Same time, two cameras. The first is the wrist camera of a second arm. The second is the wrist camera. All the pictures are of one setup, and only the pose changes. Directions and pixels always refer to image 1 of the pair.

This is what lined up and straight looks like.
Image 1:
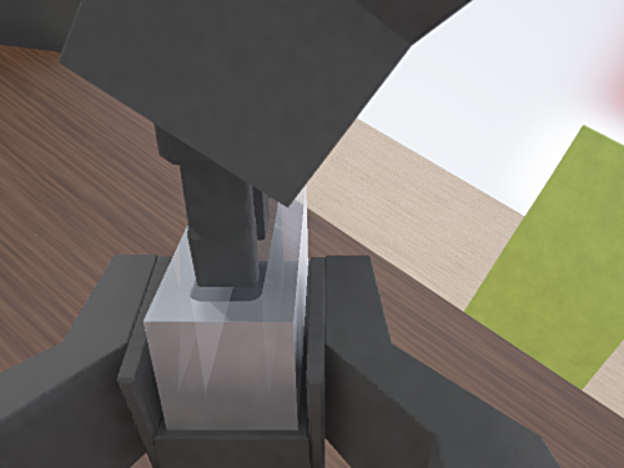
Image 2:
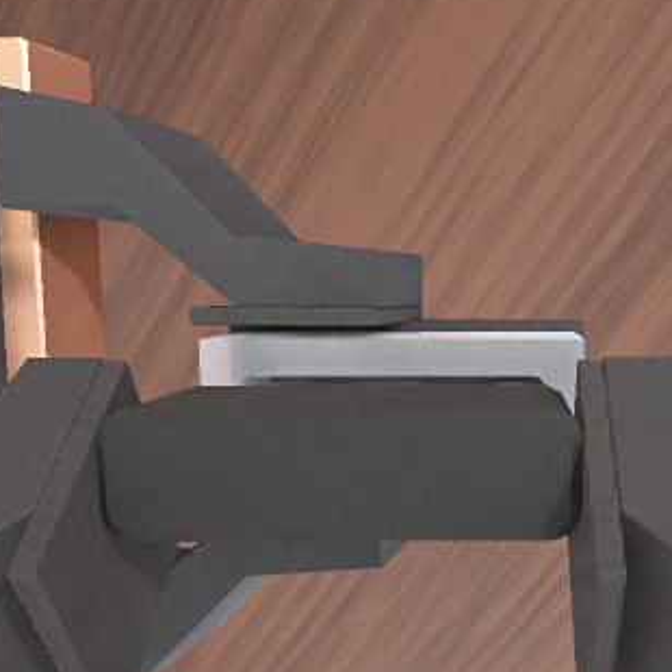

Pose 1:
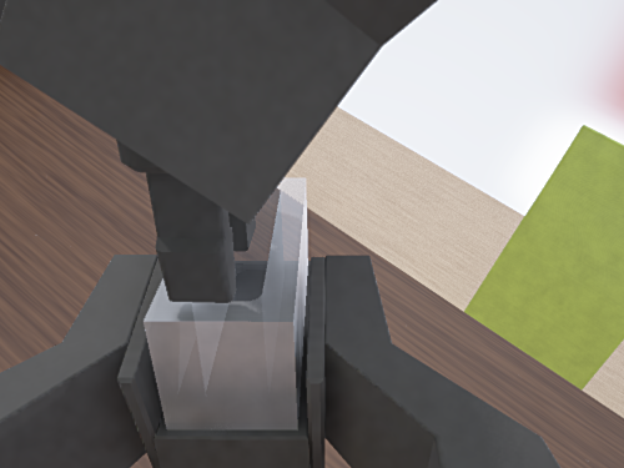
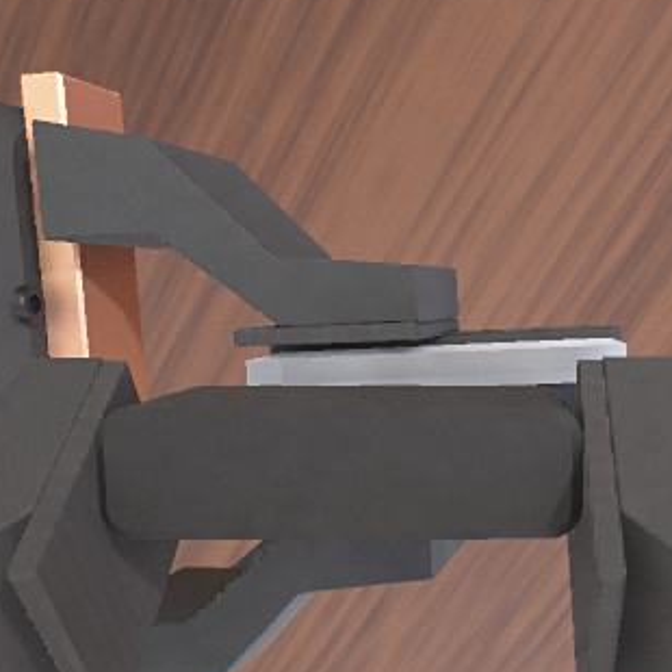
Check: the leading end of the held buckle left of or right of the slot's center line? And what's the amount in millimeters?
Left, 2.6 mm

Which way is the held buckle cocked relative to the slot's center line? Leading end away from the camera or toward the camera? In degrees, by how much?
0°

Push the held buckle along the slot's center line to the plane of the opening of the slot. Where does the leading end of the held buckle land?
(226, 251)

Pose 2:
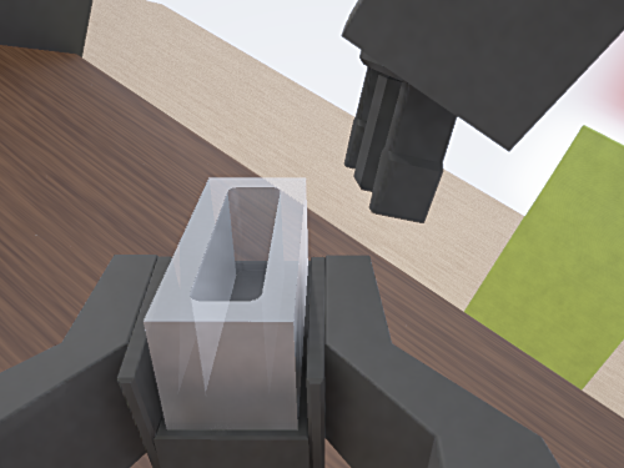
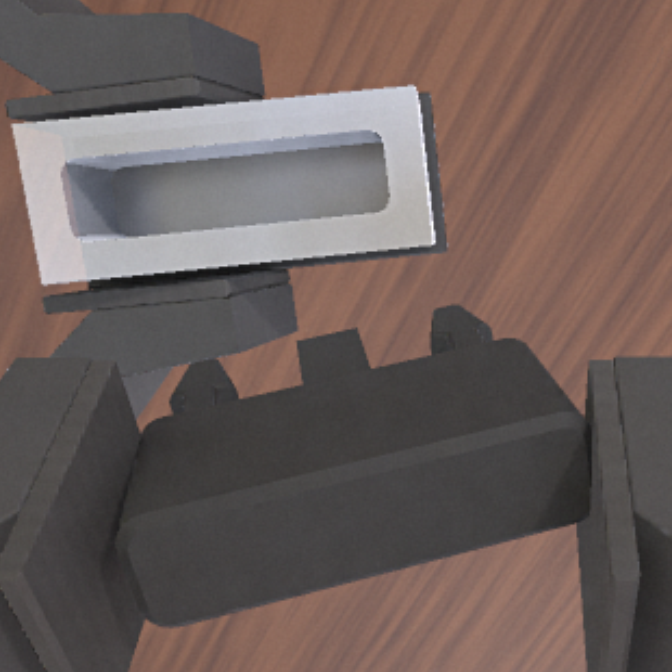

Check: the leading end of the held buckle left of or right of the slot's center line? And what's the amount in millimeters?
Right, 21.6 mm

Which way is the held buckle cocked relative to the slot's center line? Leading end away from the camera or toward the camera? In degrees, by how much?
Toward, 9°

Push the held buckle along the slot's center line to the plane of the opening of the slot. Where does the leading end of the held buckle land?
(377, 207)

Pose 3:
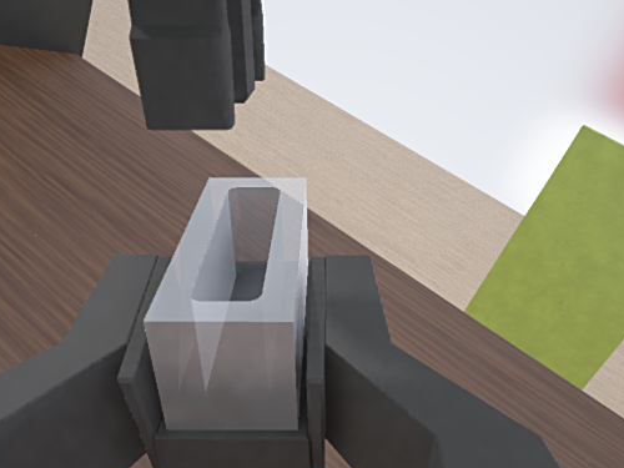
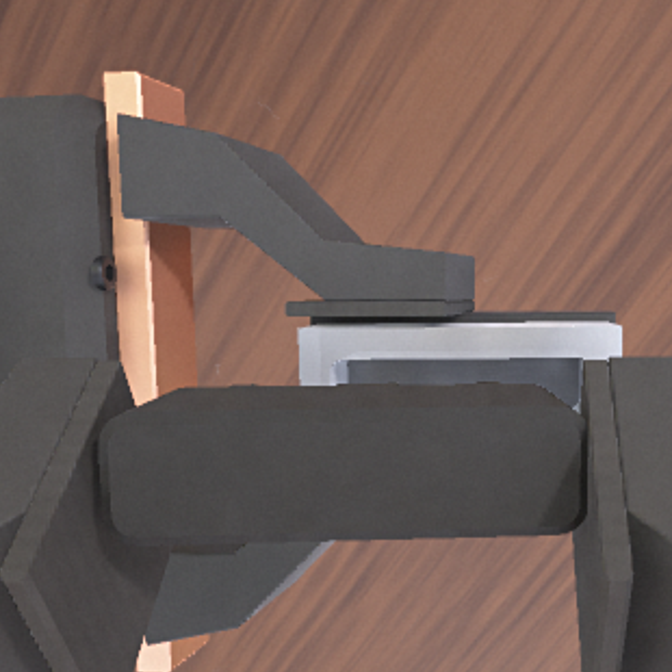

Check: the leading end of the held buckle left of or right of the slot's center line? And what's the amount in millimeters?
Left, 1.4 mm

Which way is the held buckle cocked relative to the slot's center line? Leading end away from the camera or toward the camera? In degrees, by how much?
Toward, 4°

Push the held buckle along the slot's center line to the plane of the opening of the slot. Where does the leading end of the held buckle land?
(235, 269)

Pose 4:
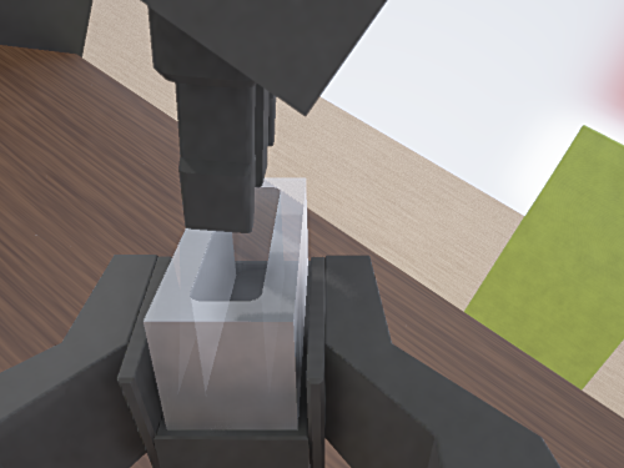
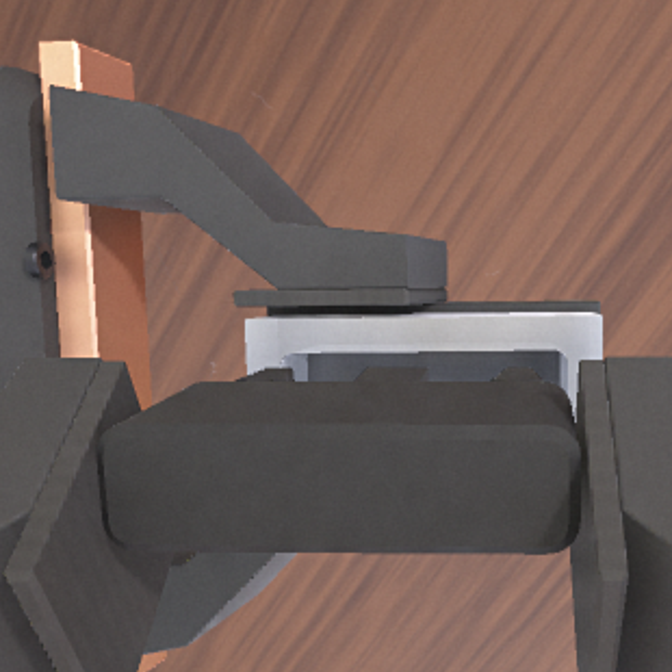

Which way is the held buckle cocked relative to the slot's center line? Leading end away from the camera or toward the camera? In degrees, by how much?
Away, 2°

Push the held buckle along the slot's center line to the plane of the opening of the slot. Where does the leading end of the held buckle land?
(242, 241)
